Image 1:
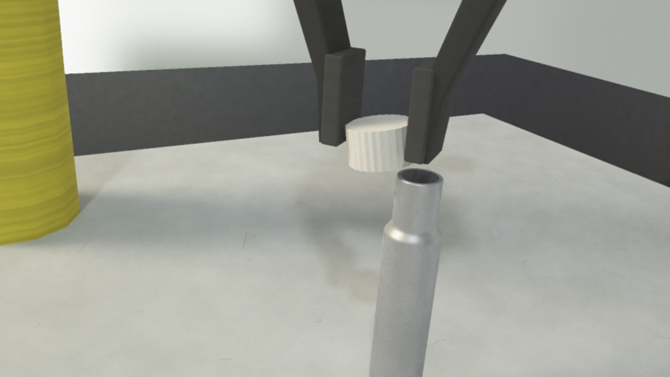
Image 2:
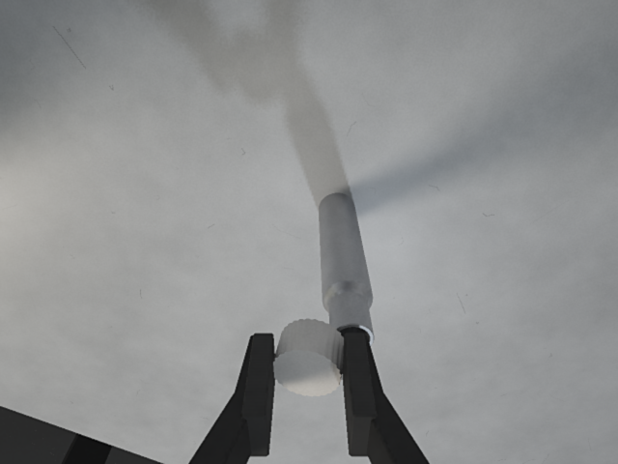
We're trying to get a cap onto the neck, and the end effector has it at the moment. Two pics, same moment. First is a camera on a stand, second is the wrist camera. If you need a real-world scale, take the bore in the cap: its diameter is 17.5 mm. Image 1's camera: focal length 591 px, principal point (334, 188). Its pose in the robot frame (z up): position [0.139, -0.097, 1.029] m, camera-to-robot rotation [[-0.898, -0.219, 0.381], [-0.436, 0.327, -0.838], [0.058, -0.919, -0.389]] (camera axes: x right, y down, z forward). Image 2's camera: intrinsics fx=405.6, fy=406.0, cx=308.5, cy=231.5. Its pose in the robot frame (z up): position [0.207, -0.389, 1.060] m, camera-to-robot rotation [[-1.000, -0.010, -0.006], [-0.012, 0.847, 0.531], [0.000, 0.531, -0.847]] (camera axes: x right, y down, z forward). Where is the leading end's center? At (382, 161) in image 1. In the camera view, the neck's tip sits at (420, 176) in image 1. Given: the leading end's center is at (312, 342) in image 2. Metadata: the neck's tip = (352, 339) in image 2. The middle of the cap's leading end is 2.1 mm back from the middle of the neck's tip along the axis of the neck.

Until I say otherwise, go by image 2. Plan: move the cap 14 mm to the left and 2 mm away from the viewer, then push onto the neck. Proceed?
No. That move goes the wrong way. Tilt the cap's back end 10° to the right, pivoting on its leading end. Shift the cap 14 mm to the right and 2 mm away from the viewer. Then push it straight on.
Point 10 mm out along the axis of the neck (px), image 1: (423, 148)
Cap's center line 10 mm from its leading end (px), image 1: (379, 133)
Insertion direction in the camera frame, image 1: [-0.06, 0.92, 0.39]
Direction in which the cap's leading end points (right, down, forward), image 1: [0.10, 0.94, 0.34]
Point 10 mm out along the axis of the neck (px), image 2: (355, 361)
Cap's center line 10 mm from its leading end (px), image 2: (307, 365)
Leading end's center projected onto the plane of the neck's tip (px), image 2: (312, 337)
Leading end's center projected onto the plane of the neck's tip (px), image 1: (381, 166)

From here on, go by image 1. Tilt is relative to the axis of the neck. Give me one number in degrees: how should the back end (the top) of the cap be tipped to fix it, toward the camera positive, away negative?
+2°

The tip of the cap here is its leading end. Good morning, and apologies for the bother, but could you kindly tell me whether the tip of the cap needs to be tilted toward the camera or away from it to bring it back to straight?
Away
